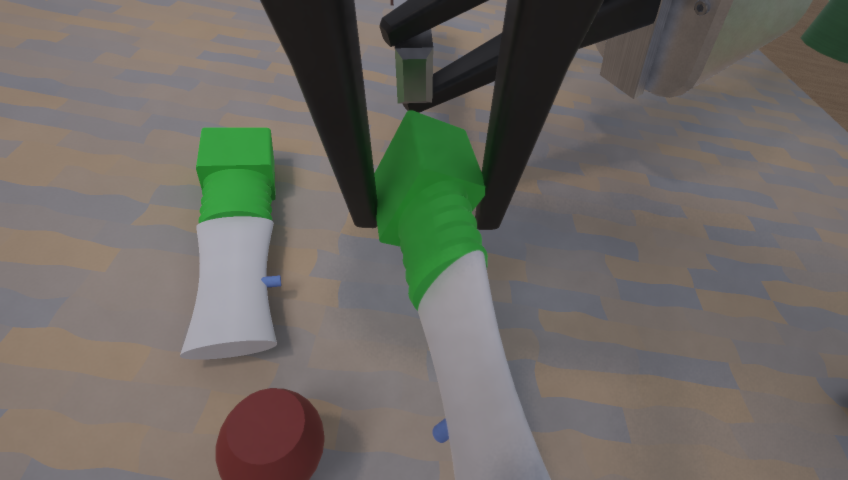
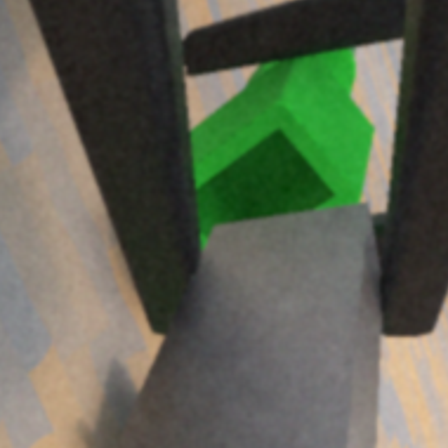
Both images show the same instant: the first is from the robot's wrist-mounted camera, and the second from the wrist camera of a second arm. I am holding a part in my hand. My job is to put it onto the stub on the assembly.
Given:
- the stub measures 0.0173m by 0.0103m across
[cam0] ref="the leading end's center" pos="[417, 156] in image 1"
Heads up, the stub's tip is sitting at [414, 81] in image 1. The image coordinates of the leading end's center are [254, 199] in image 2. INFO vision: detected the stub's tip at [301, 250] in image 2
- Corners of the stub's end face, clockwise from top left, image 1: [402, 59], [426, 58], [425, 101], [404, 101]
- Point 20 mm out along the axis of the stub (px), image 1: [417, 127]
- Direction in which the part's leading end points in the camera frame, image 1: [-0.16, -0.75, 0.64]
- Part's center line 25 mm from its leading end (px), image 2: [282, 126]
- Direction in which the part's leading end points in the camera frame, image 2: [-0.14, 0.57, -0.81]
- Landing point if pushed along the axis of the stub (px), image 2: [230, 262]
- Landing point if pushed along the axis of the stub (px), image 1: [414, 106]
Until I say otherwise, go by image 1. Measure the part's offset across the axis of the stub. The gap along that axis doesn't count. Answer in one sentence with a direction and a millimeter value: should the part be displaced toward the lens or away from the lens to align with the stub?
It should be displaced 8.3 mm toward the lens.
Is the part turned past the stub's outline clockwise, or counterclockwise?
clockwise
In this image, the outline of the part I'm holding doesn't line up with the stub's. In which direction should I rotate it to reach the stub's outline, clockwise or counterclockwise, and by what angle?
Counterclockwise, 28°.
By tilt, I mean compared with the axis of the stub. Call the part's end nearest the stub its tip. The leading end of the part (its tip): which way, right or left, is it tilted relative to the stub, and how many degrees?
Left, 7°
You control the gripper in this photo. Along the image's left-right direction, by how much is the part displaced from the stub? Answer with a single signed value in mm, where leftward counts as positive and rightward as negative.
+0.6 mm
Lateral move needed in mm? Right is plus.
0.6 mm
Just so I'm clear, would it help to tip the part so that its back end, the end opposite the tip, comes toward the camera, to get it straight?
No
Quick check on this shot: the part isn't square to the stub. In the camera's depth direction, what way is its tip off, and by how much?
Away from the camera, 4°
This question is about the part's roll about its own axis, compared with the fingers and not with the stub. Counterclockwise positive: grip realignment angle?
+27°
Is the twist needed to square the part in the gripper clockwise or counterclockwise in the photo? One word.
counterclockwise
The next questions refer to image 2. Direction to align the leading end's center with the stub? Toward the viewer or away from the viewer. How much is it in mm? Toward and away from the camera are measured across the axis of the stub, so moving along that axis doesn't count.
4.1 mm toward
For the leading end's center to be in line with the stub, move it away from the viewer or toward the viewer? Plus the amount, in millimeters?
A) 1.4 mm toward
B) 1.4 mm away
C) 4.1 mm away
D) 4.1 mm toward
D
